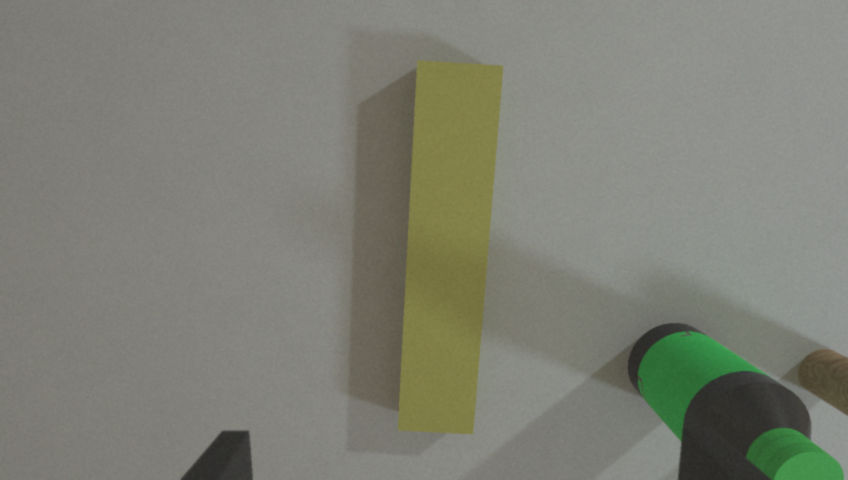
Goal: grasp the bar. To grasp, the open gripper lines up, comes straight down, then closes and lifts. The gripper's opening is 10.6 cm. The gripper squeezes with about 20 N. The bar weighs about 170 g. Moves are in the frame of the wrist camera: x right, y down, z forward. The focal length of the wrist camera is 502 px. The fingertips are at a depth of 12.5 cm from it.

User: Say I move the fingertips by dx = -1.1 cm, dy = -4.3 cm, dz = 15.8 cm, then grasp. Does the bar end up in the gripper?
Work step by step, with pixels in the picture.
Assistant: Open fingertips: (328, 262) and (517, 260)
Their height above the table: 1.3 cm
Way in: clear.
The fingers overlap it by 0.7 cm from their tips.
Width at the pads: 4.4 cm
Once gripped, the pads press on it head-on.
Weight: about 170 g
Center of mass: (446, 256), 0.3 cm horizontally from the middle of where it's gripped
The pads can hold that.
Answer: Yes.
